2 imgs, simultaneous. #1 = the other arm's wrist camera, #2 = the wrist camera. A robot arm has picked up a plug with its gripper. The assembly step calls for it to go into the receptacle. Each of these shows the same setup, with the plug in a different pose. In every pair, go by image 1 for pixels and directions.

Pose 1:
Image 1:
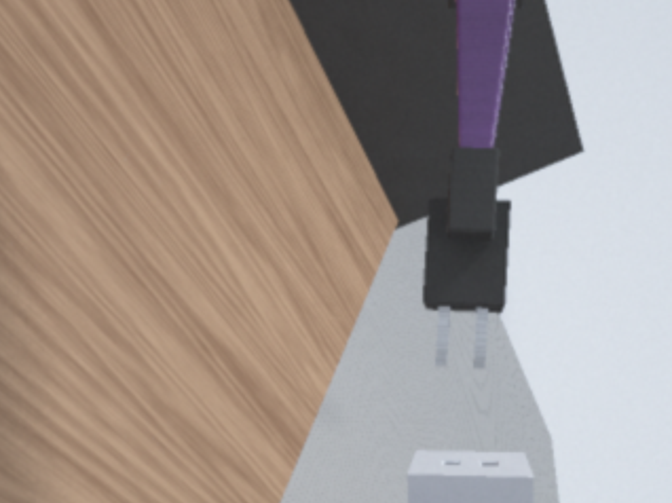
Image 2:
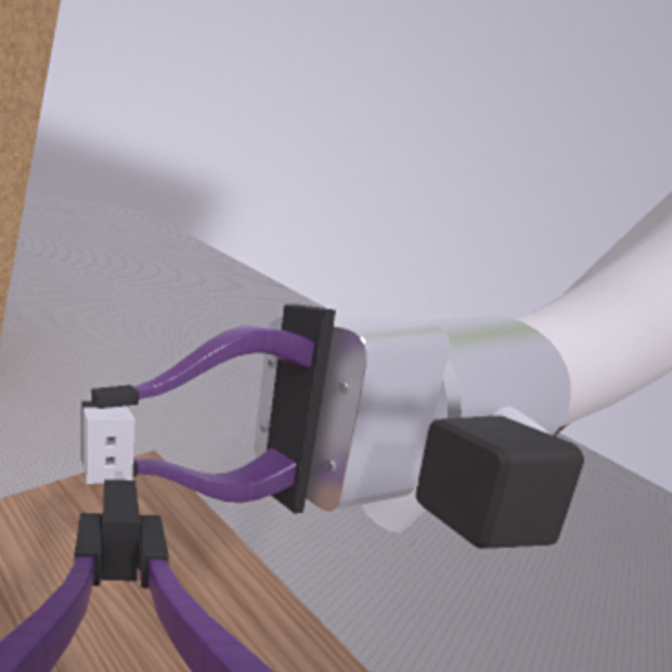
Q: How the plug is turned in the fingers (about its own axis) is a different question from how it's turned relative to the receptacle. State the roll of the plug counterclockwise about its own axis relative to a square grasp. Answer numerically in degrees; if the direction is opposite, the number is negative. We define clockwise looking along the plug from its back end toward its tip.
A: 0

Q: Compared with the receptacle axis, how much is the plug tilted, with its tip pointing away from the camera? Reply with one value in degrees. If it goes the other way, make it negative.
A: -10

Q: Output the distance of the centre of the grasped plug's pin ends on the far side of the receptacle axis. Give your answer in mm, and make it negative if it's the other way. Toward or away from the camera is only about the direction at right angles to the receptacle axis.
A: 1
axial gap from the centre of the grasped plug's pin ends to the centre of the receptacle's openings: 20 mm

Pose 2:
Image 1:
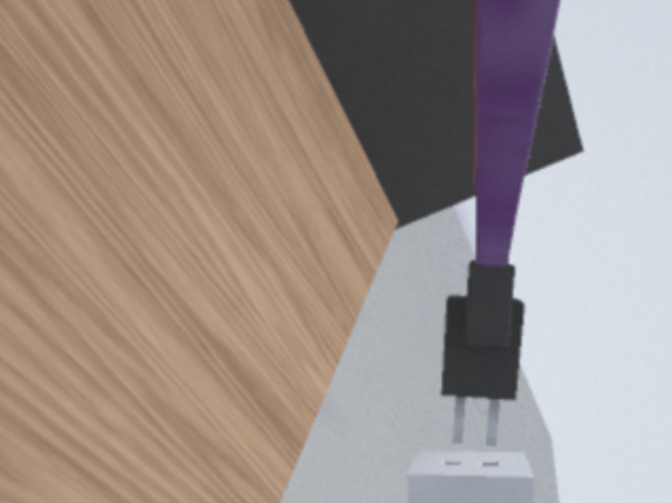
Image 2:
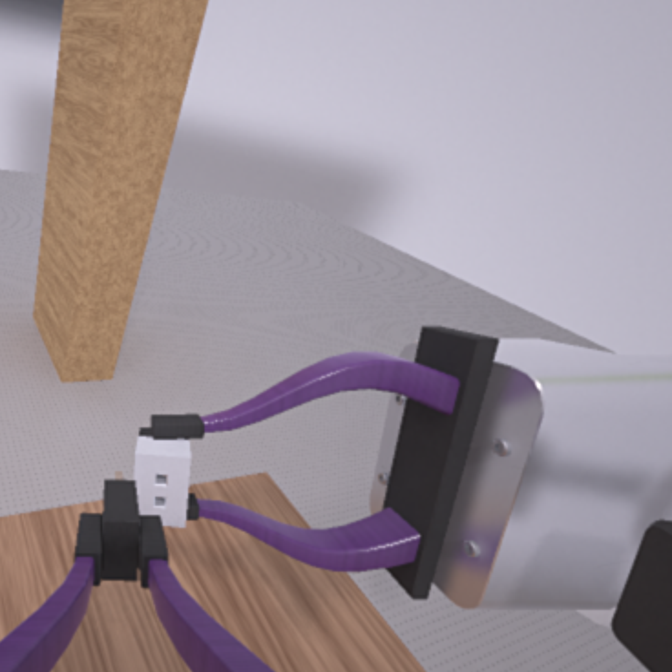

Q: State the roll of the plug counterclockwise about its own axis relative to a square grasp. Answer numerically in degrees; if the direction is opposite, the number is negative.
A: 0

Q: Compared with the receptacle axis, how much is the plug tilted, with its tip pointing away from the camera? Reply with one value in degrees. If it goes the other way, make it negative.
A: 7

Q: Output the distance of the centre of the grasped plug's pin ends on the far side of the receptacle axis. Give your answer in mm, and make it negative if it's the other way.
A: 13
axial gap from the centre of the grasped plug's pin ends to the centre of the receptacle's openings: 1 mm

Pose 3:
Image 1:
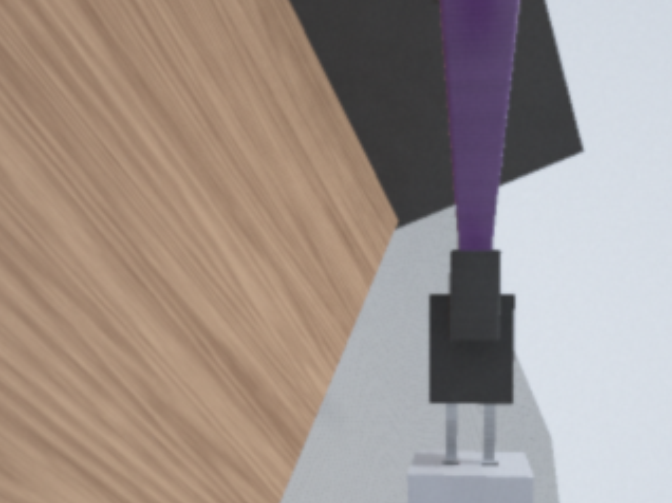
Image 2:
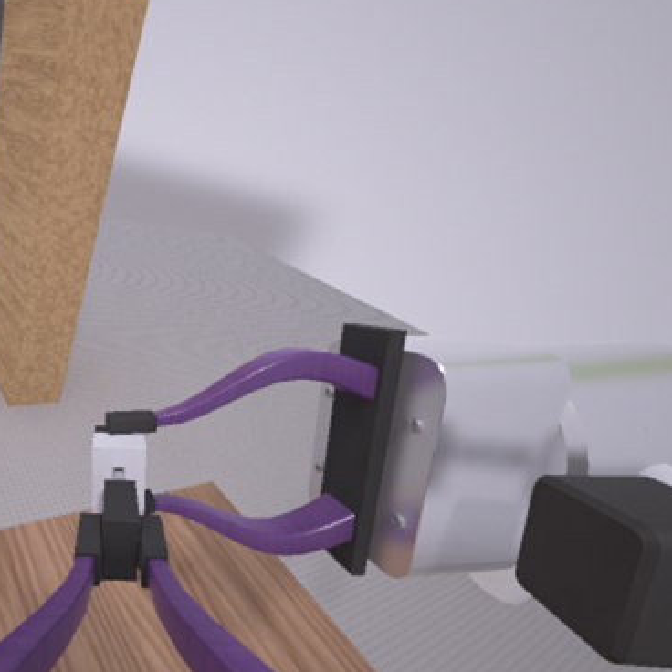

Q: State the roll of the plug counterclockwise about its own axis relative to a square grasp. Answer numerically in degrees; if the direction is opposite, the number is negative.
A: 0

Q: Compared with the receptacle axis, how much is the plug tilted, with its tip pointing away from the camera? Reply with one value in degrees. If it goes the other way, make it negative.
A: 0

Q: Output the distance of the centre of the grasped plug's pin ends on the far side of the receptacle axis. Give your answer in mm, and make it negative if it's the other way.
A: 0
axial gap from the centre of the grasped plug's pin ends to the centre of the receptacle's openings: 1 mm
